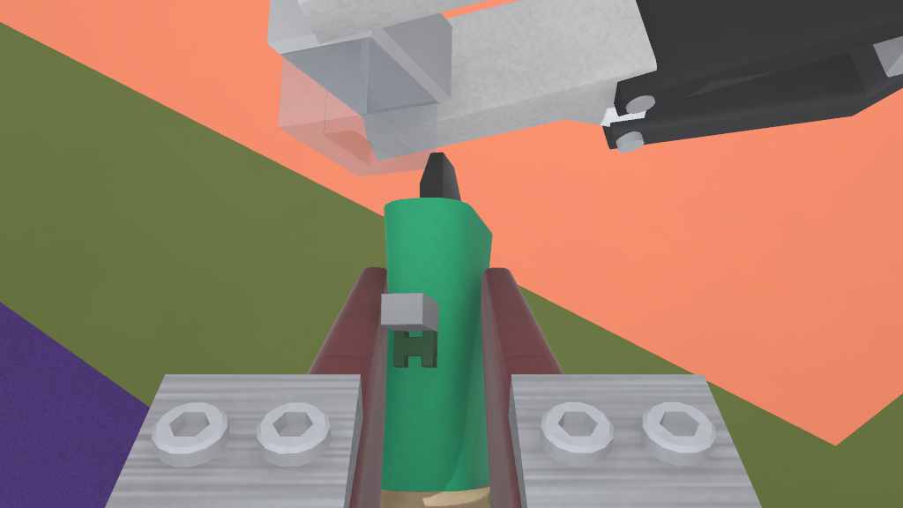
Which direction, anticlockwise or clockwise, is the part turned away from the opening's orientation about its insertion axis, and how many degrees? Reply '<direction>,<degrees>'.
clockwise,9

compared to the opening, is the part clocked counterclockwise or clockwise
clockwise

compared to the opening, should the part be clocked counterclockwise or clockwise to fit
counterclockwise

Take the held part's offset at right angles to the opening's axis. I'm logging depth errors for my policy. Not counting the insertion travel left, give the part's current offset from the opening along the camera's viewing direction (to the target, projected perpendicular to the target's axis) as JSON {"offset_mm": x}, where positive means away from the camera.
{"offset_mm": 3}

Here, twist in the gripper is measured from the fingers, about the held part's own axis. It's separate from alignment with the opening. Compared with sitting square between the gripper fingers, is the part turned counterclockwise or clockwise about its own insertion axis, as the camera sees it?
Counterclockwise

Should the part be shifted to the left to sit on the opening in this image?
Yes

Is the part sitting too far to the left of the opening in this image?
No

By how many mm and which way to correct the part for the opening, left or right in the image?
11 mm left
